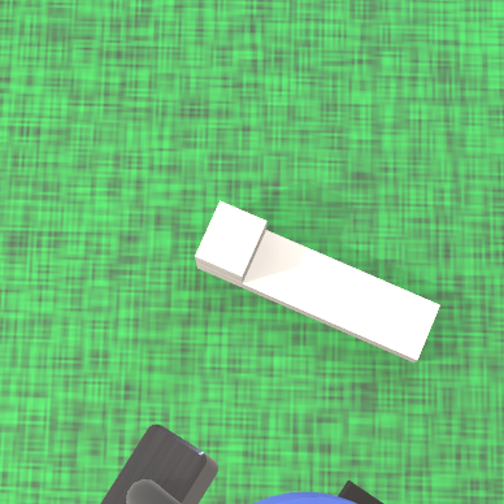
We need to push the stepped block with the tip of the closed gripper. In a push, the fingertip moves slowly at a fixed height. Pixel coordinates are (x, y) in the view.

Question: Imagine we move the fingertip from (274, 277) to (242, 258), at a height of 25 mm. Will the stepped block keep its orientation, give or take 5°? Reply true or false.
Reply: true
